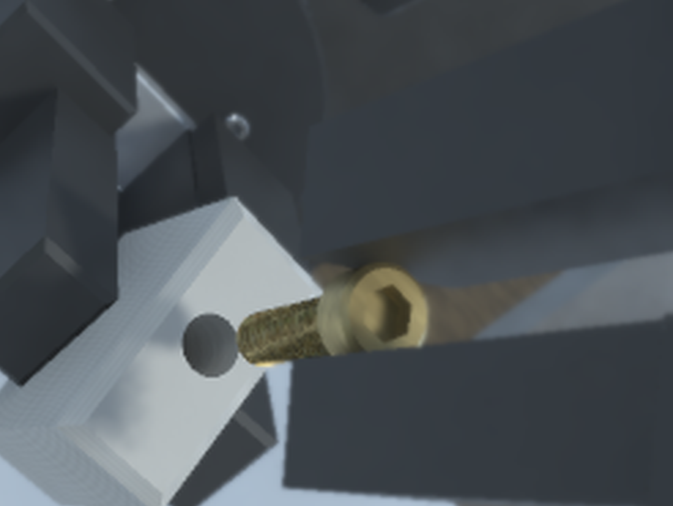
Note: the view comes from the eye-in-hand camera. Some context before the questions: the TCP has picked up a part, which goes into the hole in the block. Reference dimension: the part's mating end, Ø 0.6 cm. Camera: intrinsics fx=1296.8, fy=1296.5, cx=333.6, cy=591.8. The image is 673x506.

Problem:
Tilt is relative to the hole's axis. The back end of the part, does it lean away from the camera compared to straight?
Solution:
No
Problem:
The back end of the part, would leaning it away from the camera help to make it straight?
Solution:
Yes
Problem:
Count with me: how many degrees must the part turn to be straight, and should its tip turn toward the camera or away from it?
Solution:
4 degrees, toward the camera.
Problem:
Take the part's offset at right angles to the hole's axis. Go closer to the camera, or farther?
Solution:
Closer.
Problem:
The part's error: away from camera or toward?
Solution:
Away from the camera.
